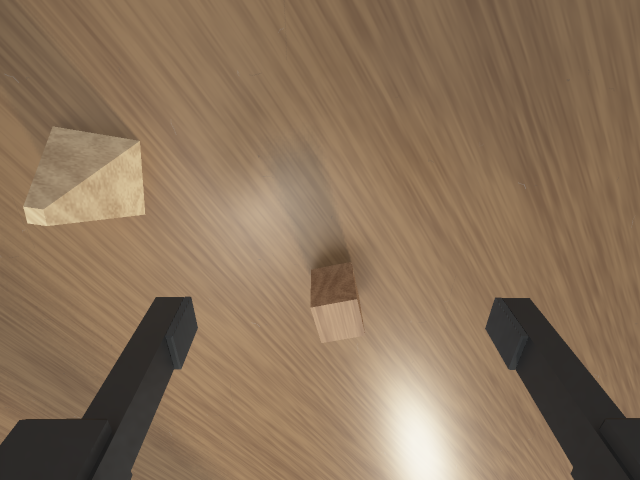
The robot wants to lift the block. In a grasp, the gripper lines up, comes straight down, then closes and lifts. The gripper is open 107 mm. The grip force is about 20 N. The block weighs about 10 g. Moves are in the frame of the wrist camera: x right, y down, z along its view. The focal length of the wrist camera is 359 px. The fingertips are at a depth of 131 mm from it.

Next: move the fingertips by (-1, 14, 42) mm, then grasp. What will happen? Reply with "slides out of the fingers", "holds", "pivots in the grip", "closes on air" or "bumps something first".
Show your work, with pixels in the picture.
Open fingertips: (224, 323) and (446, 323)
Their height above the table: 34 mm
Way in: clear.
Between the pads: nothing. They close 2 mm short of it.
Answer: closes on air
